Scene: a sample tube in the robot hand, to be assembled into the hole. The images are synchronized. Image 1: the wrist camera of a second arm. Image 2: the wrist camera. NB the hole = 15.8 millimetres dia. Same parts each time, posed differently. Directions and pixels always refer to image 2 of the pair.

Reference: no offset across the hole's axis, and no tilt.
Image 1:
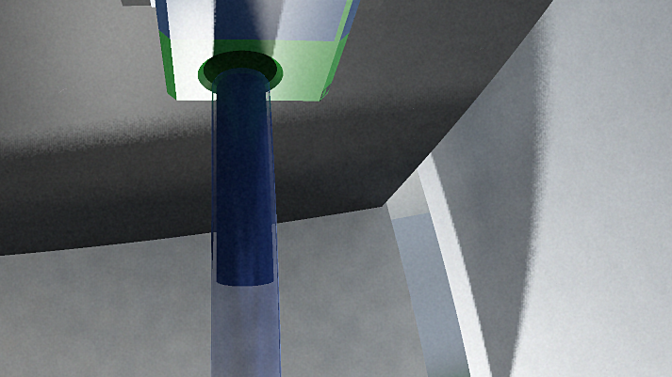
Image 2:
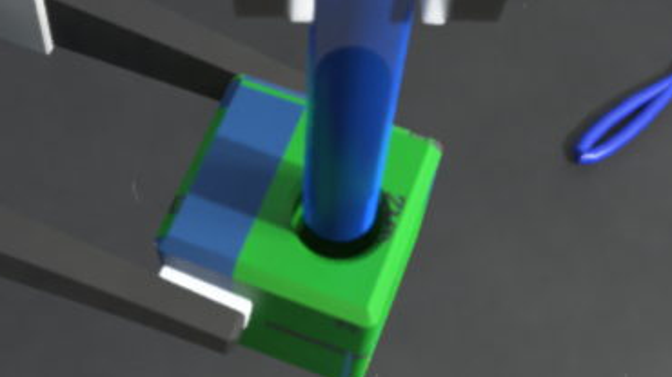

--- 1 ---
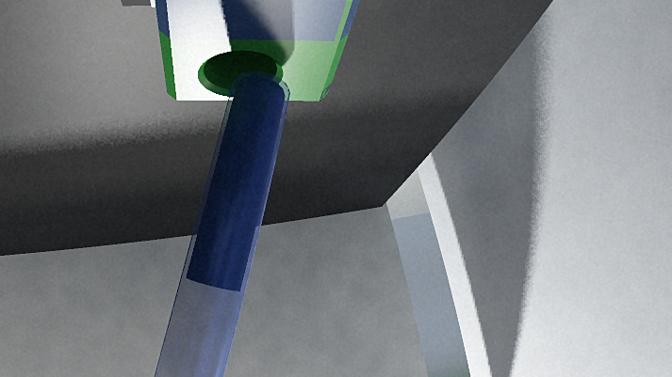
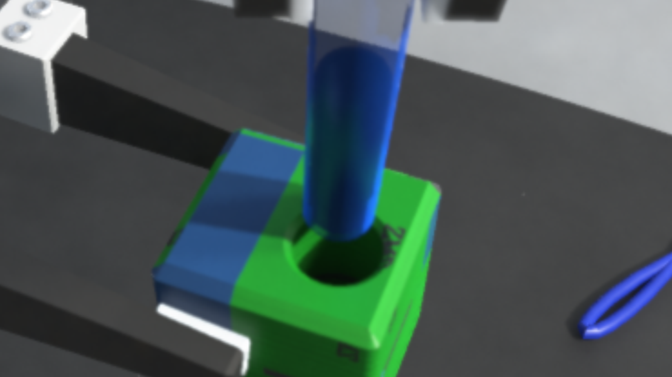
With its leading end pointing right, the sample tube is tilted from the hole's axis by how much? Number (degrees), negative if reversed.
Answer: -1
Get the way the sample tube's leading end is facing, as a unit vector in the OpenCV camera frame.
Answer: [0.02, 0.36, 0.93]

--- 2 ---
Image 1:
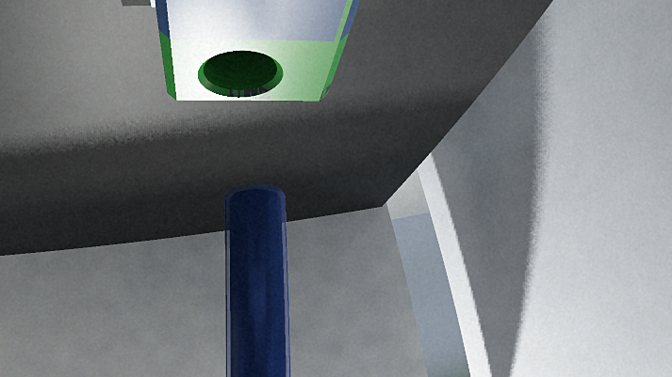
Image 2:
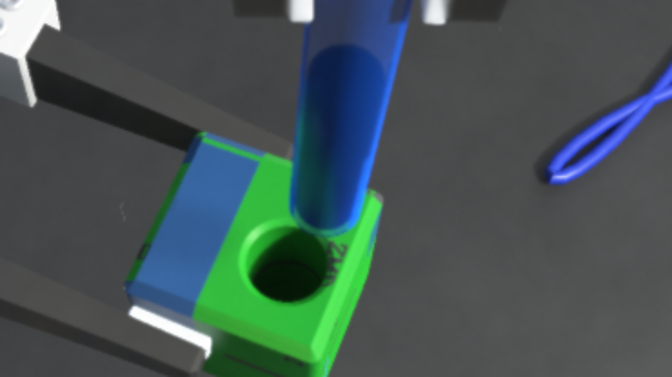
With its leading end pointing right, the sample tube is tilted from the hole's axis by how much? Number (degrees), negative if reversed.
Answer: -2
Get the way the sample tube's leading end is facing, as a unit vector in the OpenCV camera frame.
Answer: [-0.01, 0.35, 0.94]

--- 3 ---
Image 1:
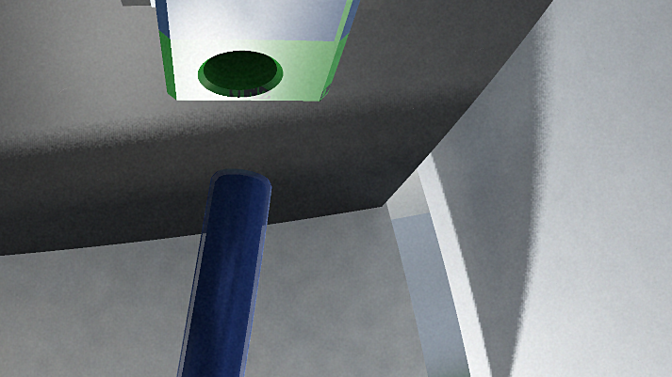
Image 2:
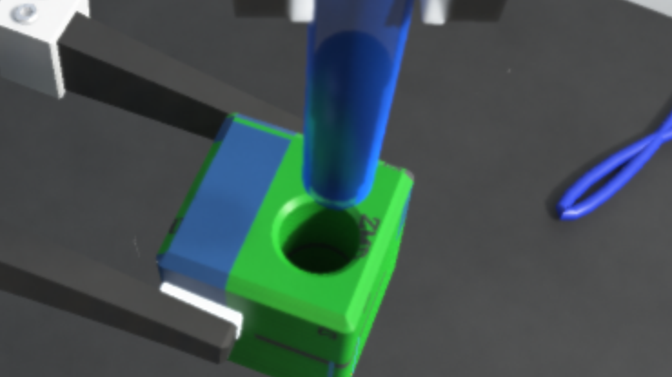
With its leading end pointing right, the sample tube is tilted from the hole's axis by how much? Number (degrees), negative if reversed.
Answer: -1
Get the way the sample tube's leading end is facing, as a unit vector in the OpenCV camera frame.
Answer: [0.02, 0.27, 0.96]

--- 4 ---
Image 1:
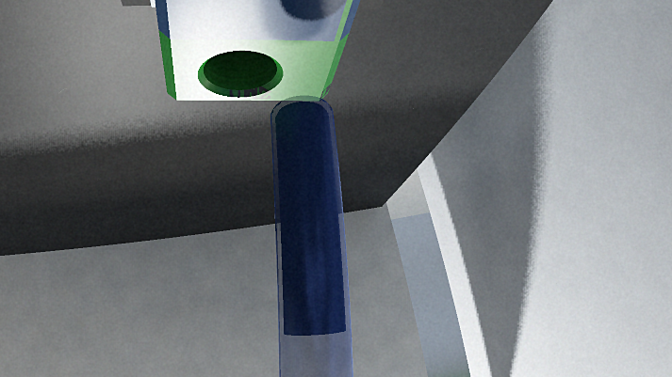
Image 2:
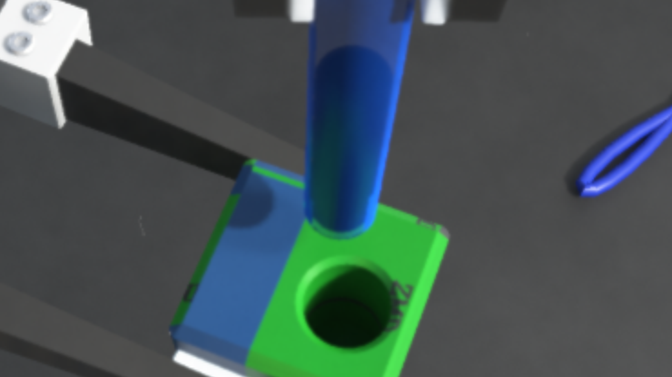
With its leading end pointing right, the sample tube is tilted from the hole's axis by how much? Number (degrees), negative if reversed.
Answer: 0
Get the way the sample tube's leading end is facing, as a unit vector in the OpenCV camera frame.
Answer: [0.02, 0.35, 0.93]
